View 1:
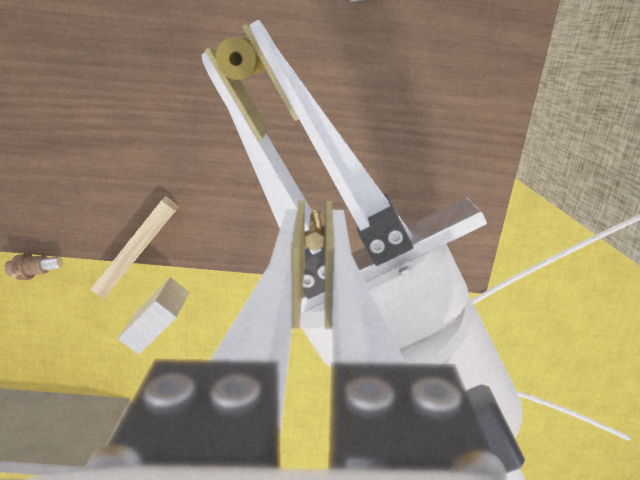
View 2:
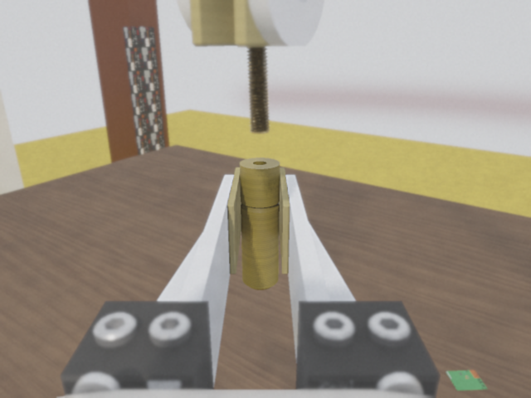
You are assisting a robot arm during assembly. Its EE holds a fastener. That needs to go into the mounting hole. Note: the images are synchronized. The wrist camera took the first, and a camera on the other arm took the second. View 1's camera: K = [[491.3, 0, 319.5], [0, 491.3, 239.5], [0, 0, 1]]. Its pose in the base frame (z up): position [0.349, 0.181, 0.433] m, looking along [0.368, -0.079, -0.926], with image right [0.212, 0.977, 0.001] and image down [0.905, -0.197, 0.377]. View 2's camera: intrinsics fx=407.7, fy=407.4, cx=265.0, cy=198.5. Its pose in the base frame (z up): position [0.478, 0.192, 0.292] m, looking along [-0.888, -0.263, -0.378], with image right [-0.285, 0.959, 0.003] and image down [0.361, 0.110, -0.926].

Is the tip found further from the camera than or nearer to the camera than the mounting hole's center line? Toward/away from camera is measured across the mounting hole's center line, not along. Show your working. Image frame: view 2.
Tip at (259, 131), mounting hole at (259, 163)
Gap along the axis ≈ 23.1 mm
Pushed straight in, it lands at (260, 237)
Its miss has a component of 70.9 px nearer to the camera
Scale that way ≈ 1.25 px/mm
Offset = 70.9 / 1.25 = 56.7 mm
=> Nearer
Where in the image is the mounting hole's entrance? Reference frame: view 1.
(235, 58)
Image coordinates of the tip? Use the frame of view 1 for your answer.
(315, 214)
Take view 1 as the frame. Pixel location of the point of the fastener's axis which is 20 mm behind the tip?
(314, 239)
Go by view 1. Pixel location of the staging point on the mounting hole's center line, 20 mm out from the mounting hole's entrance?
(224, 60)
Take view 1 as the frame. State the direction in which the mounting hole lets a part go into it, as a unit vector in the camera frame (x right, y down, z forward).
[0.01, -0.37, 0.93]
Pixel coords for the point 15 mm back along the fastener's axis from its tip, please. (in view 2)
(257, 49)
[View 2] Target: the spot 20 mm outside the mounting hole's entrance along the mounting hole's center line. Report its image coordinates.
(259, 104)
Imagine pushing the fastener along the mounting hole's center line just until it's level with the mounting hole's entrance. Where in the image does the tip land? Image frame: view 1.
(316, 195)
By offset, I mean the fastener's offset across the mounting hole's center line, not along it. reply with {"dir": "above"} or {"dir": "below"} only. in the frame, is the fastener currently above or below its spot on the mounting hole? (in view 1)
{"dir": "below"}
